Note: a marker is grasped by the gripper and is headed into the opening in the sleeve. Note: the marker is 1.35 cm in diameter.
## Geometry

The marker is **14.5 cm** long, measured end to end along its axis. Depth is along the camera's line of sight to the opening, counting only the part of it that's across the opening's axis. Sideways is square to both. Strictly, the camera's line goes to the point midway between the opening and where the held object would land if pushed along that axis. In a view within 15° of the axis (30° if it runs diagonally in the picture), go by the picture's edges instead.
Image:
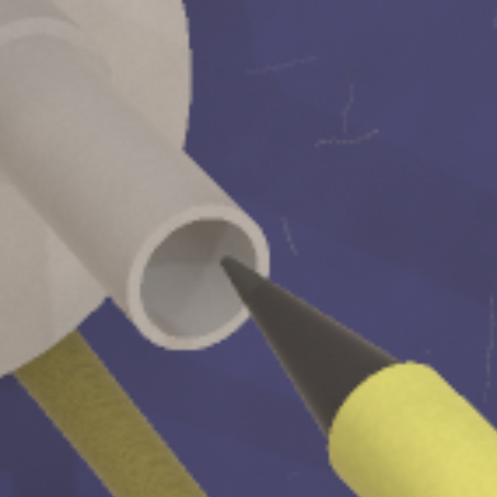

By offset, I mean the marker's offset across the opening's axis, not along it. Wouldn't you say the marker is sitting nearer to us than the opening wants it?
Yes
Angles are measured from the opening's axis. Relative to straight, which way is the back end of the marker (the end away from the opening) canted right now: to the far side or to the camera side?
Far side
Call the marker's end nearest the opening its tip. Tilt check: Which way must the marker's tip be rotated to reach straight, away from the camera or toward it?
The tip must be rotated 2° away from the camera.
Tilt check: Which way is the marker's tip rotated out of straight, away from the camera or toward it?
The tip is rotated 2° toward the camera.
